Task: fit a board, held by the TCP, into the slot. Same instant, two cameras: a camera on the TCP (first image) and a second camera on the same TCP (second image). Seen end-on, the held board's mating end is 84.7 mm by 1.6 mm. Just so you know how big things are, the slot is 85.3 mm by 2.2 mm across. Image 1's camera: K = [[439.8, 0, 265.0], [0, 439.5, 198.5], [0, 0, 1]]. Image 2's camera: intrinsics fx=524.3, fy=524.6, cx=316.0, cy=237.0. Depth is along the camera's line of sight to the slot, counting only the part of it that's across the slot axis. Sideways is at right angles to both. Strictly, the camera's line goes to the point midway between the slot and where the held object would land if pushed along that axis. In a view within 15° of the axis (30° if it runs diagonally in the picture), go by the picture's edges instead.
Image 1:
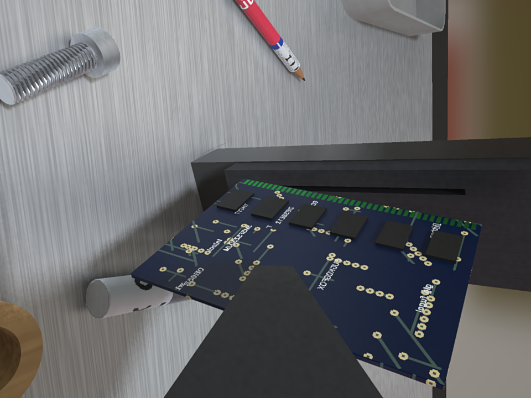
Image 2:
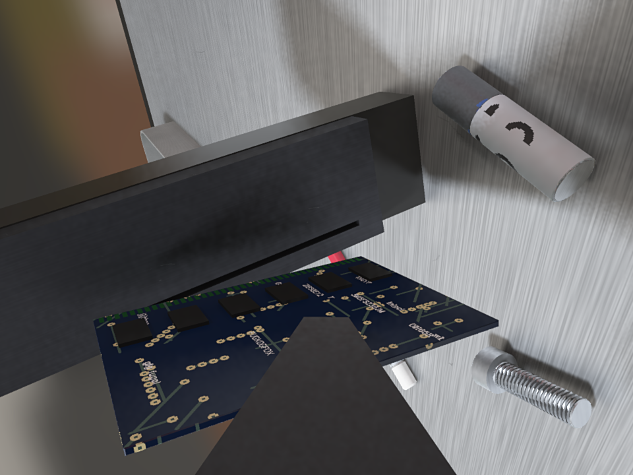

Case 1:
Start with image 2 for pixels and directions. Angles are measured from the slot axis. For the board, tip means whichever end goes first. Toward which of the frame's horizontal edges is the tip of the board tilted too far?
Toward the bottom edge
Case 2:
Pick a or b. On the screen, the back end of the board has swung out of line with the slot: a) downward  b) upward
b
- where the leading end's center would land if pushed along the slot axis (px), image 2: [231, 275]
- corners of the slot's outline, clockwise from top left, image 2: [122, 316], [355, 221], [356, 226], [124, 322]
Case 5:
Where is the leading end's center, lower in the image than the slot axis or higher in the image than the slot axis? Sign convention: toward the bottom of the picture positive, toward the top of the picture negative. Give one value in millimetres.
1.4
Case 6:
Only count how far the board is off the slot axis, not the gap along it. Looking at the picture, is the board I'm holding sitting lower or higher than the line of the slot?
lower
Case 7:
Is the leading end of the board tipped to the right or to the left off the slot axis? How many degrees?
1 degree right
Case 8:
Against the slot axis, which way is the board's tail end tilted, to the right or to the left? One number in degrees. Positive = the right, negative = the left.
-1
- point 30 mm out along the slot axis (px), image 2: [289, 304]
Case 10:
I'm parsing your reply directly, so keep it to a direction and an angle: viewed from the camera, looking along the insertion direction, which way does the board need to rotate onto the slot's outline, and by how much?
counterclockwise 10°
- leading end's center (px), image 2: [241, 286]
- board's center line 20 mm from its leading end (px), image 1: [325, 230]
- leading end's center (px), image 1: [347, 200]
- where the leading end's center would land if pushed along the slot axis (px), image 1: [357, 189]
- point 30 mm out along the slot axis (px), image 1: [305, 224]
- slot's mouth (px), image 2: [249, 267]
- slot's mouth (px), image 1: [340, 189]
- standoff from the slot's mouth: 9.7 mm
